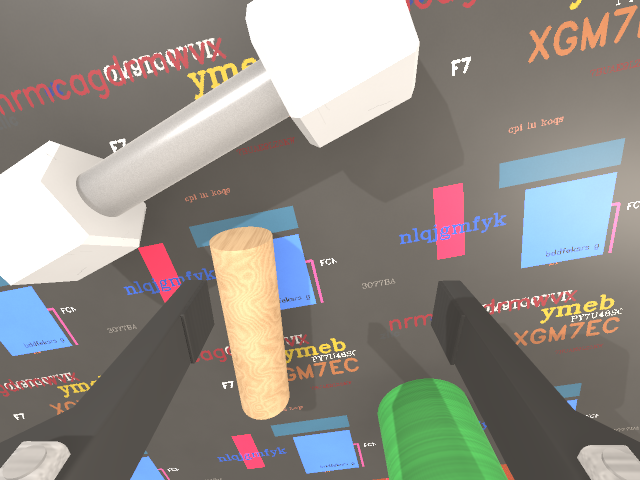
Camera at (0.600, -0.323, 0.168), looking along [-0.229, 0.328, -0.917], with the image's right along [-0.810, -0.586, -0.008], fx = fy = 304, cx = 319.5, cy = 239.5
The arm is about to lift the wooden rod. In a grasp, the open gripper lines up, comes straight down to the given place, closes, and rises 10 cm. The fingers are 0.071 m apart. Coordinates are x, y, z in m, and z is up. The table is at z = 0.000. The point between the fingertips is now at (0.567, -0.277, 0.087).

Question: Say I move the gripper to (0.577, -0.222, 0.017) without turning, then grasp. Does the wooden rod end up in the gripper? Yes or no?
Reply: Yes
